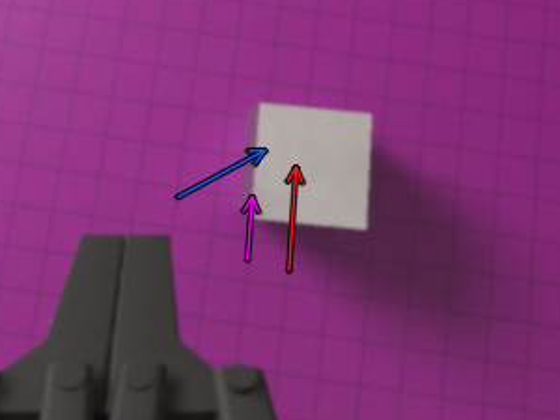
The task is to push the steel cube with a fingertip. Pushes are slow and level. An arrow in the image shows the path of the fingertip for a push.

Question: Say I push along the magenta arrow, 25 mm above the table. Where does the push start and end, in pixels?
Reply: From (247, 260) to (252, 196)

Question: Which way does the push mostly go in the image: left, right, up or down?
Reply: up

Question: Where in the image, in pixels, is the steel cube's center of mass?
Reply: (301, 164)

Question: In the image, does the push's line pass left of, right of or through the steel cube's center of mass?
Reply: Left of it

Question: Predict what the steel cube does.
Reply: It slides, and turns clockwise by about 15° (seen from above).
